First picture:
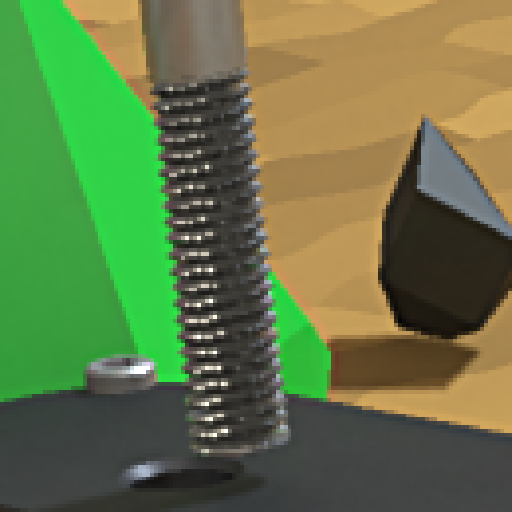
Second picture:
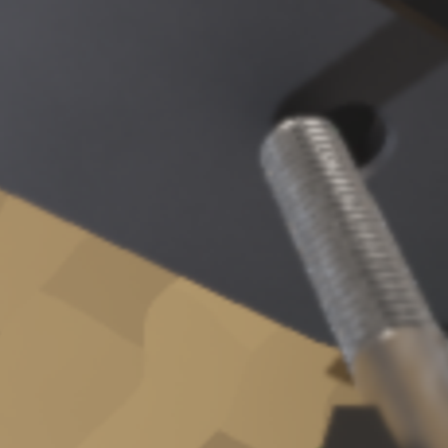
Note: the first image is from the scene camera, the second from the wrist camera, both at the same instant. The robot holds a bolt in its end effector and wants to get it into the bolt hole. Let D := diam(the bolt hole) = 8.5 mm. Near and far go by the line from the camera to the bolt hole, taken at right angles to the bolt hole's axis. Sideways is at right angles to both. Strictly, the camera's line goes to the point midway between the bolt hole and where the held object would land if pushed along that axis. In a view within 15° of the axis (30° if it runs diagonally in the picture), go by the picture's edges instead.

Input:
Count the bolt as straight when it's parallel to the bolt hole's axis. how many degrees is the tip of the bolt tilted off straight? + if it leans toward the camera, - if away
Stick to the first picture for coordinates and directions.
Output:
+2°

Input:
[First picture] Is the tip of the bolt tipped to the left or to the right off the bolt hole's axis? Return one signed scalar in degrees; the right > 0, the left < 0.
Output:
1

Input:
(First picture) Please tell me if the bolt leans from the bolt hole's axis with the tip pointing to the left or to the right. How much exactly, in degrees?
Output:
right, 1°

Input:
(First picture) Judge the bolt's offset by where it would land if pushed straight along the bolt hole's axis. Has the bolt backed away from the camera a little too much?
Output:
No

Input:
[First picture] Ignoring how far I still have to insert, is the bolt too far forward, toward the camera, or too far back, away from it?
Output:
It's too far forward.

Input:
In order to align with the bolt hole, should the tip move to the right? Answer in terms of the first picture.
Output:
no
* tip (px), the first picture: (240, 445)
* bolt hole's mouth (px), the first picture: (181, 473)
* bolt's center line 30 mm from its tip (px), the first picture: (197, 63)
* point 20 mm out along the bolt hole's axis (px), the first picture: (156, 225)
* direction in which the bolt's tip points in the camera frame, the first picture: [0.13, 0.97, 0.19]
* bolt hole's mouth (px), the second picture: (346, 145)
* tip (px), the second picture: (299, 147)
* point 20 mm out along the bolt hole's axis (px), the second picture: (410, 275)
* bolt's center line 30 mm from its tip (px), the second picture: (402, 368)
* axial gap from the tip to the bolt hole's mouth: 3 mm
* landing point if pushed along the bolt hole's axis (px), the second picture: (292, 131)
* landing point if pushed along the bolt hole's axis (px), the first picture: (243, 479)

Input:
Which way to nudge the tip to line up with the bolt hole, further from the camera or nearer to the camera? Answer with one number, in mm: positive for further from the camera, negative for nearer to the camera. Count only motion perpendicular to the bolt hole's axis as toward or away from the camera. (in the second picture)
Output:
4

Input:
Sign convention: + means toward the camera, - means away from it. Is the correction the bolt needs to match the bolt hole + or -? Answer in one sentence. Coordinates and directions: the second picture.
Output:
The correction is -.

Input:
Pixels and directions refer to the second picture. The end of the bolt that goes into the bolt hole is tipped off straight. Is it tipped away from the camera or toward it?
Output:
toward

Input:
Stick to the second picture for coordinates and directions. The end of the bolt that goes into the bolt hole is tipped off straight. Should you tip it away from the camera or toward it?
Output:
away
